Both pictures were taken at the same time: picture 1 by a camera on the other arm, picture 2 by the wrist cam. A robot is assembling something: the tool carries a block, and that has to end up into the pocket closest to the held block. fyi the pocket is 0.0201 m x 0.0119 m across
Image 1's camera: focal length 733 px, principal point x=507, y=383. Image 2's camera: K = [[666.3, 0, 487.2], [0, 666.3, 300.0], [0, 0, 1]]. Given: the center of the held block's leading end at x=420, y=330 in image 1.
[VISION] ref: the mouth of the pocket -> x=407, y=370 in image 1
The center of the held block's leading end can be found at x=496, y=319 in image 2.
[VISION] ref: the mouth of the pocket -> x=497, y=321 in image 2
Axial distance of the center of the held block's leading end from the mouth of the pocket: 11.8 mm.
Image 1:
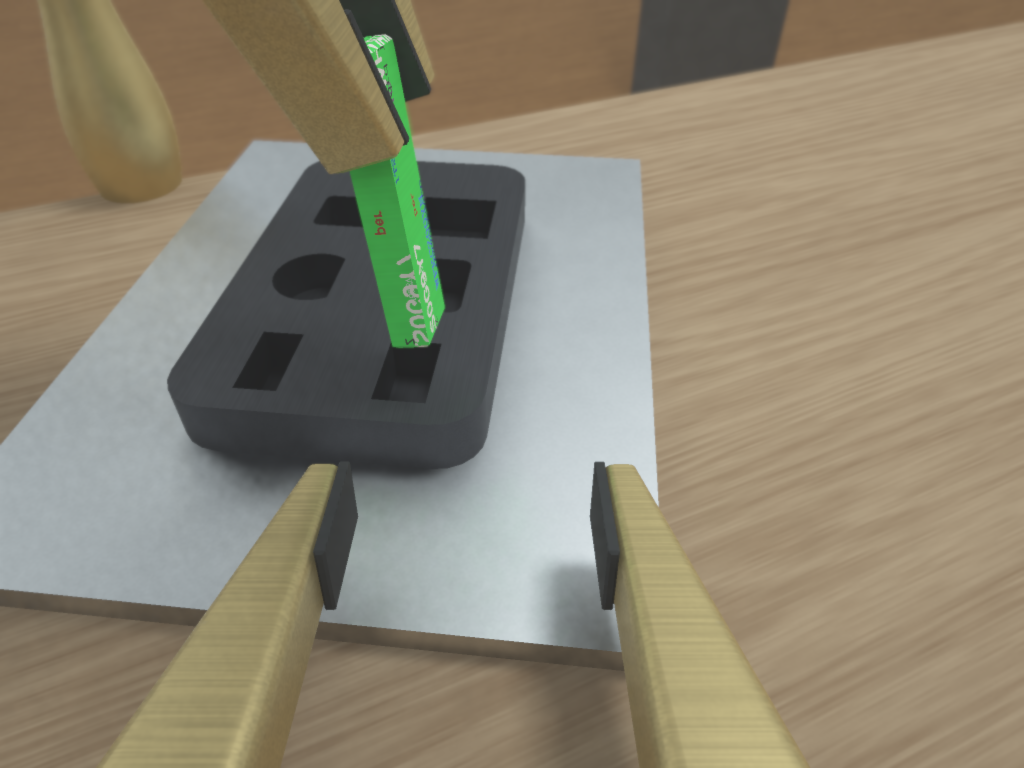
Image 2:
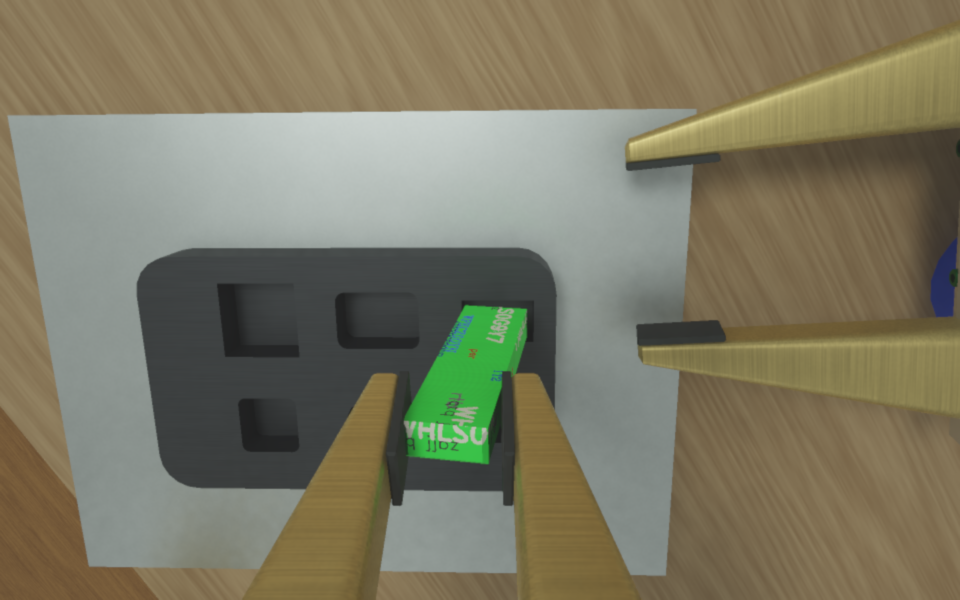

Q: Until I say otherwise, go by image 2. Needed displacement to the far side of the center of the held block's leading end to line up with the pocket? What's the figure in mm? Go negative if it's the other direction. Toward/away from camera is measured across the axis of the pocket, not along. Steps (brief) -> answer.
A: Image 2: tip at x=496, y=319, pocket at x=497, y=321
Image 1: tip at x=420, y=330, pocket at x=407, y=370
Let g be the gap along the axis, d the offset away from image 2's camera, and s the offset to the right in image 2
s ≈ -0.3 mm
In image 2 it looks -0.4 mm out along the axis: 0.28 g + 0.96 d = -0.4
In image 1 it looks 8.2 mm out along the axis: 0.75 g + 0.24 d - 0.62 s = 8.2
Solving: g = 11.9 mm, d = -3.9 mm
So: 3.9
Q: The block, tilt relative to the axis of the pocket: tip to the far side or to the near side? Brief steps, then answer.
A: If it were straight, the block would be seen about 16° from end-on
It's seen about 26° from end-on
Its tail end leans 26 - 16 = 10° to the far side, so its tip points to the near side
So: Near side
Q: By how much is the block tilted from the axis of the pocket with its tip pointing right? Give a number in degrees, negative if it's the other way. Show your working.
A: Tip at x=496, y=319
50 mm back along its center line: x=452, y=425
If it were straight, that would be at x=490, y=393
The difference has a component of 35.4 px left
At about 5.26 px/mm, that's 35.4 / 5.26 = 6.7 mm
Its tail end leans asin(6.7 / 50) = 8° that way, so its tip points right
So: 8
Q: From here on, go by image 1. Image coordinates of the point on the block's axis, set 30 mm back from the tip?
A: x=390, y=193
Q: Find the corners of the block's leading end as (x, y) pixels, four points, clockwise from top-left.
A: x=414, y=314, x=440, y=313, x=426, y=346, x=399, y=347
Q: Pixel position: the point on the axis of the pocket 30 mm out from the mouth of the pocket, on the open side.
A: x=393, y=256
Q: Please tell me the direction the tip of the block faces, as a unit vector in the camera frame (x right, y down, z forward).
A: [0.12, 0.83, 0.55]
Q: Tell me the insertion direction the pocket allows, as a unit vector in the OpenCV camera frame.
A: [0.00, 0.73, 0.68]
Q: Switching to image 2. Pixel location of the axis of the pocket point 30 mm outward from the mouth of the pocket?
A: x=494, y=356
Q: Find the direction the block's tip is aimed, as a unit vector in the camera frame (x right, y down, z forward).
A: [0.18, -0.38, 0.91]
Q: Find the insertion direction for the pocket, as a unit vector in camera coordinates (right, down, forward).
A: [0.04, -0.25, 0.97]
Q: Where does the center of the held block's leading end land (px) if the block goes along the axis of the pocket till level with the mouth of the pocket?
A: x=497, y=307
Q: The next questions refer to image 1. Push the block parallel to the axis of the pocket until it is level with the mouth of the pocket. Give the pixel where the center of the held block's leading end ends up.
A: x=424, y=371
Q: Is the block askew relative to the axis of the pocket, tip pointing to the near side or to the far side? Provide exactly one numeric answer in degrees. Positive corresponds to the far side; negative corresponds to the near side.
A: -10
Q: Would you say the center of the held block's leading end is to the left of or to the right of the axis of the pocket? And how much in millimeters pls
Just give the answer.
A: Right, 3.7 mm
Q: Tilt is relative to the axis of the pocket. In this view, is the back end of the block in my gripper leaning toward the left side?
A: Yes
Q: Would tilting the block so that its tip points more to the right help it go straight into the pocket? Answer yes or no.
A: no
